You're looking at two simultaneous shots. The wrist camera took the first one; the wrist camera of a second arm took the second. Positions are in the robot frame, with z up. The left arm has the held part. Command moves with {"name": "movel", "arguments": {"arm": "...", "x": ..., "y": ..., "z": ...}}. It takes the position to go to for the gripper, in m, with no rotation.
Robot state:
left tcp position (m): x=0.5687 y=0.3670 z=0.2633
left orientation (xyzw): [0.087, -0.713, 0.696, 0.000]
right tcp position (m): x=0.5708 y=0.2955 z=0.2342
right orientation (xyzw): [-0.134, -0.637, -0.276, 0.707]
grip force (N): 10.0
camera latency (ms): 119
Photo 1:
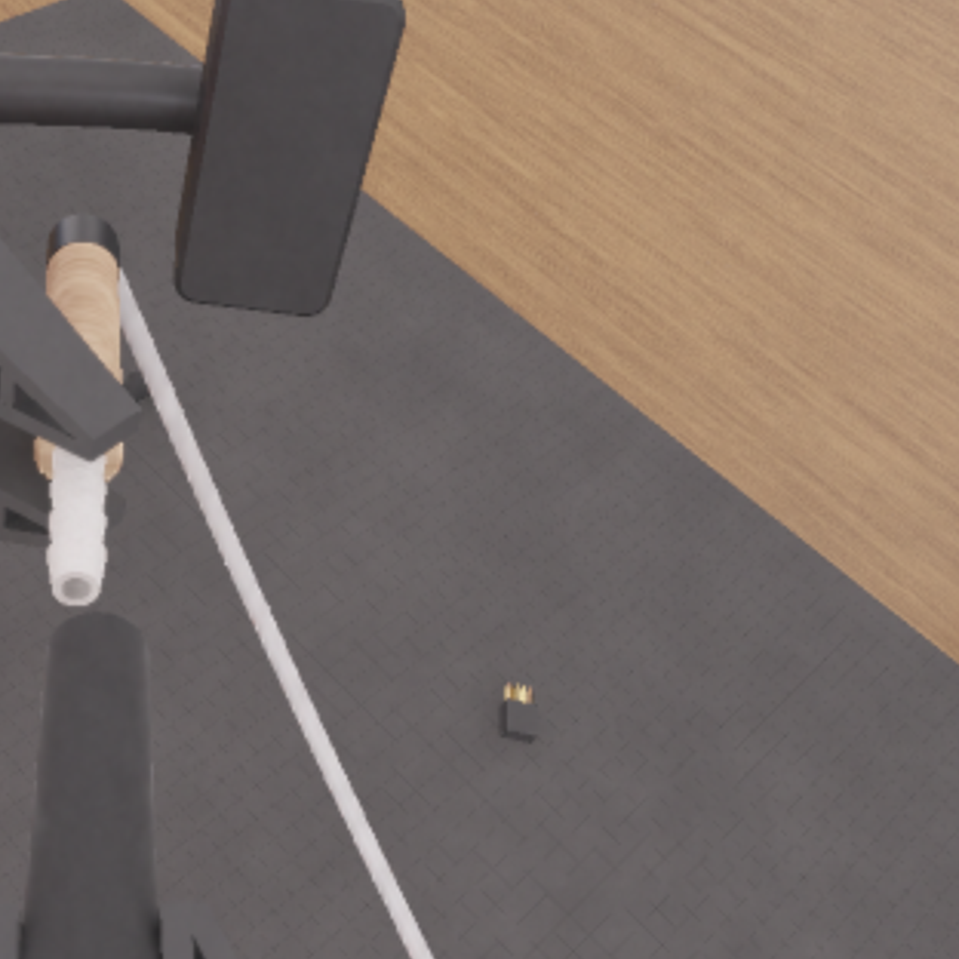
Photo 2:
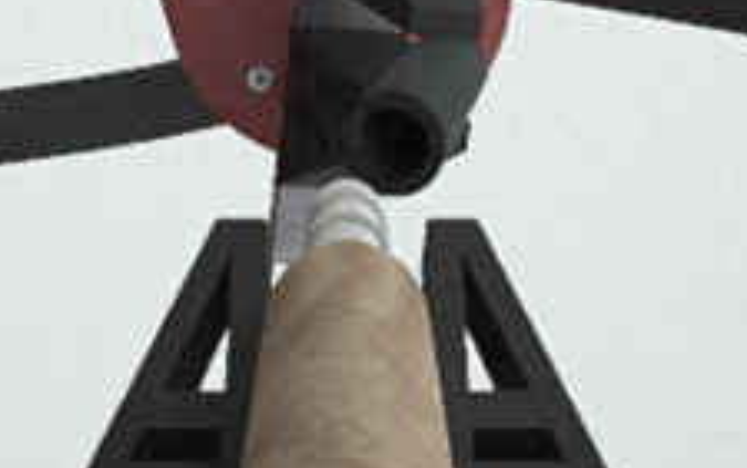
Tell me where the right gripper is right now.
x=0.5708 y=0.2955 z=0.2342
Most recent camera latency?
119 ms
